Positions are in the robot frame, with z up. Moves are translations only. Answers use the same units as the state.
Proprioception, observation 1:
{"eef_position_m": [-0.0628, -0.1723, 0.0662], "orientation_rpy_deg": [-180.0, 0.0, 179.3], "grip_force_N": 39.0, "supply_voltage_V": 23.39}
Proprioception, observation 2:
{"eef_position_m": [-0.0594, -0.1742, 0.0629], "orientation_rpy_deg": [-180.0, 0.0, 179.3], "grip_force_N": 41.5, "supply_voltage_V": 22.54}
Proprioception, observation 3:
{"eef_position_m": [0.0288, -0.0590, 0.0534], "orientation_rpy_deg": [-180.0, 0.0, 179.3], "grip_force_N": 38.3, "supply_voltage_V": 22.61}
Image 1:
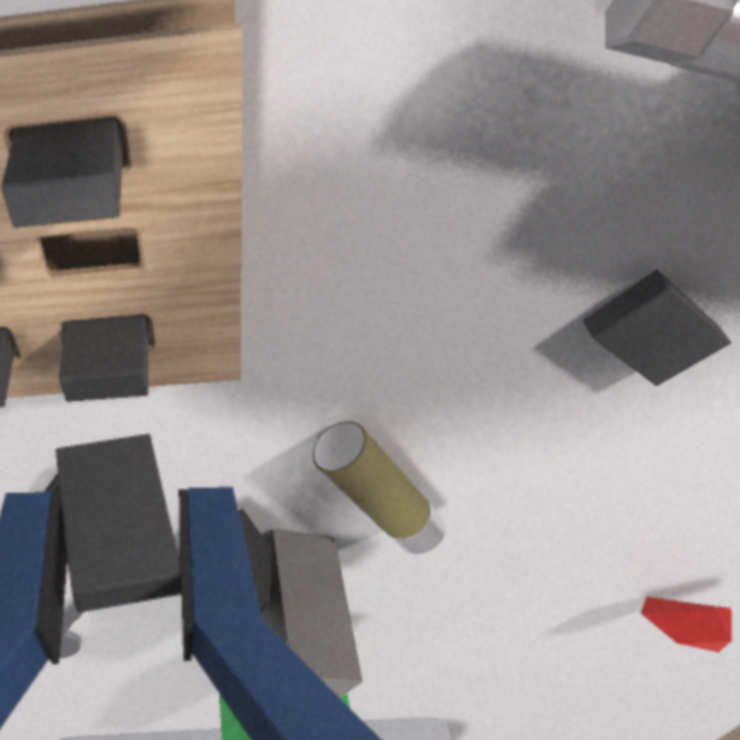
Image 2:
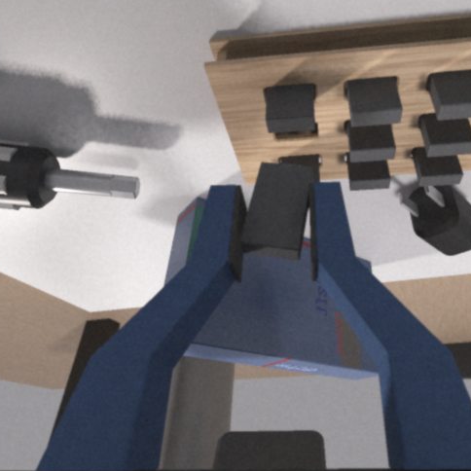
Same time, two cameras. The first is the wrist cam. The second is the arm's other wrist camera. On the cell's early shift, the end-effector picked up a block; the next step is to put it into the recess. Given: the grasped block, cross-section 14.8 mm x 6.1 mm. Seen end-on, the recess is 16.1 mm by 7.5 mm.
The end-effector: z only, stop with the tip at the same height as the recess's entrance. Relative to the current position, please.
[0.0000, 0.0000, -0.0292]
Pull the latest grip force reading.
38.3 N
